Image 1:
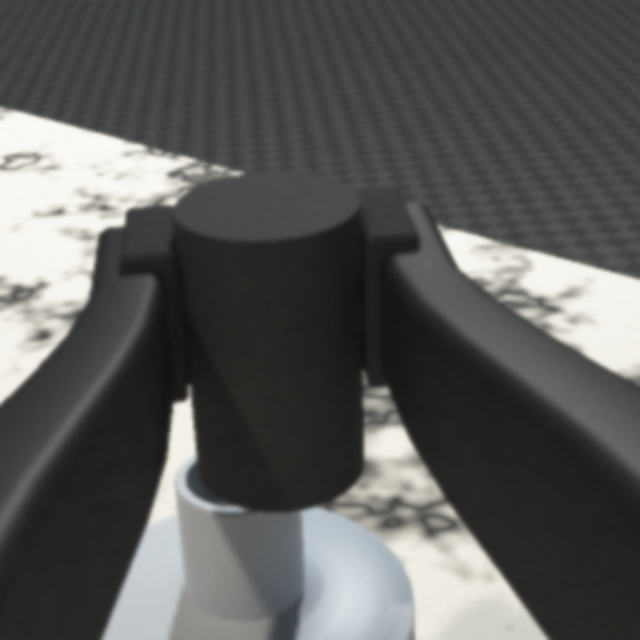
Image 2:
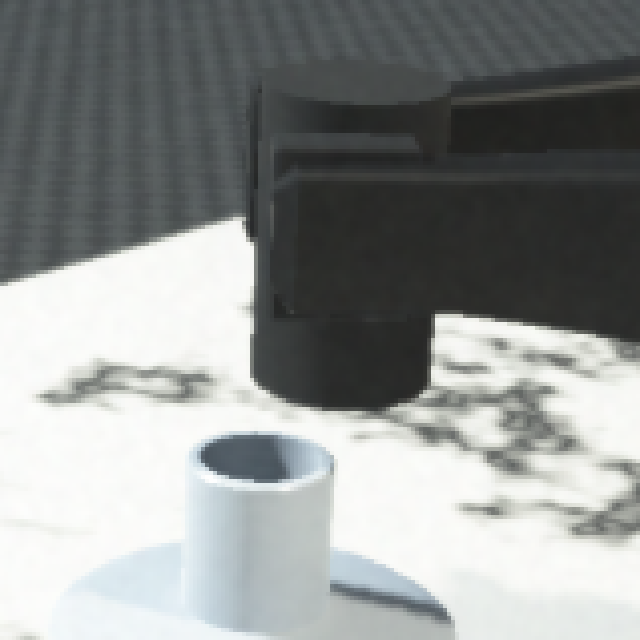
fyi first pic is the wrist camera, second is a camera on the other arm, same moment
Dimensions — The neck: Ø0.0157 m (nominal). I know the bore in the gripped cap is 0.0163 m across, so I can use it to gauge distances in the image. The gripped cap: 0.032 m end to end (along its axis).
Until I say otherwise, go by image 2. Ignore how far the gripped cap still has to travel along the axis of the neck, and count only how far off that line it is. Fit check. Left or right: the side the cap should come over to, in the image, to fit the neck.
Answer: Left
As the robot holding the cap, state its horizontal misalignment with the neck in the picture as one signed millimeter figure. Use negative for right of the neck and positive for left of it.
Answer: -7.8 mm
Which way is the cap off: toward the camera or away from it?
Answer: Away from the camera, 6.1 mm.
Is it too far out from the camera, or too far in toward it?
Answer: Too far out from the camera, 6.1 mm.
